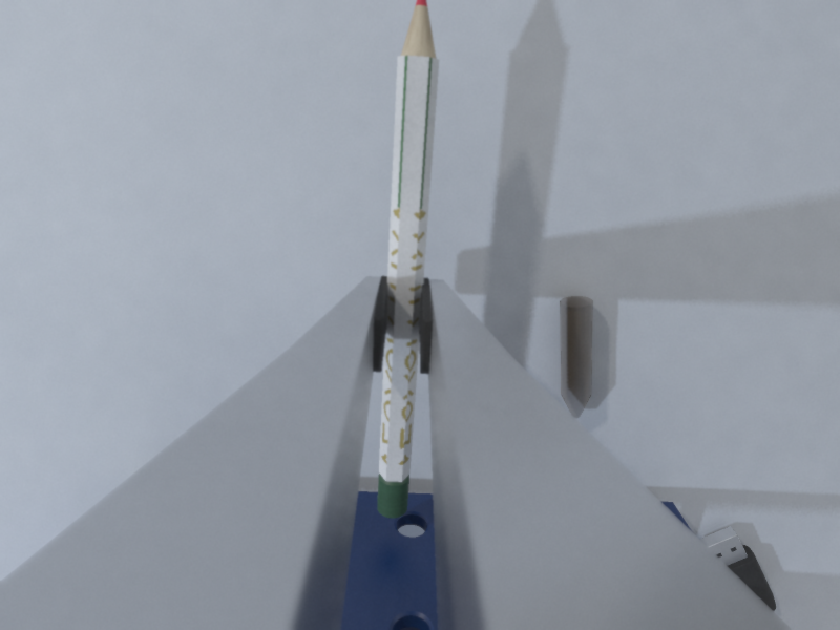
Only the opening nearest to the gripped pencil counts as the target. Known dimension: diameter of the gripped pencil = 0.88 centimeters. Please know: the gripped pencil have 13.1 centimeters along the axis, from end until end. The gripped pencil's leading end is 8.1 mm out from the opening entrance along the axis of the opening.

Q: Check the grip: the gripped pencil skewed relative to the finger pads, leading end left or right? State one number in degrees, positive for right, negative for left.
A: -0.7
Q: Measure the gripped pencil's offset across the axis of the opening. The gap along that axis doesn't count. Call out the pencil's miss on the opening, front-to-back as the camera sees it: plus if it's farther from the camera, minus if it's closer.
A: -3.8 mm
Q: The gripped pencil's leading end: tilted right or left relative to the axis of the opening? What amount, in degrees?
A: 0.7° left
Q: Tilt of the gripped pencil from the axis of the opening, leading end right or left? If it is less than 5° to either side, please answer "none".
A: none
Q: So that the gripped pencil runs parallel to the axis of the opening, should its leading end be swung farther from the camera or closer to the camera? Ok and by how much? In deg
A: 0.8° farther
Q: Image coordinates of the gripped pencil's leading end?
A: (392, 510)
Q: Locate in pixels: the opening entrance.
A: (411, 523)
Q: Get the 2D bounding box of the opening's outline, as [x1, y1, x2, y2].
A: [396, 512, 427, 535]
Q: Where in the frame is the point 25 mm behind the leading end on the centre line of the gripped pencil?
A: (396, 436)
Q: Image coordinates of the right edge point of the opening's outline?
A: (427, 524)
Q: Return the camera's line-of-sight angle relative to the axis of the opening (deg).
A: 47.5
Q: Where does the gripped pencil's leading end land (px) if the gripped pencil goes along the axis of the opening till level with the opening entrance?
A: (391, 532)
